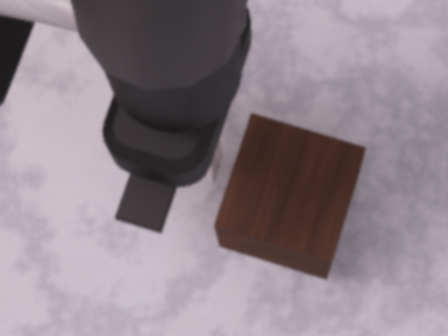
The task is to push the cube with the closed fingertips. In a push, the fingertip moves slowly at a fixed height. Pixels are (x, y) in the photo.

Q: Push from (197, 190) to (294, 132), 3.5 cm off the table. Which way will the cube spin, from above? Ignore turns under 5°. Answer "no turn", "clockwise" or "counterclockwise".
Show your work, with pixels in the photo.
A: In the photo, it goes mostly right.
The center of mass is at (290, 198).
The push's line passes above the center of mass.
Pushing right, above the center of mass, turns it clockwise.
Answer: clockwise
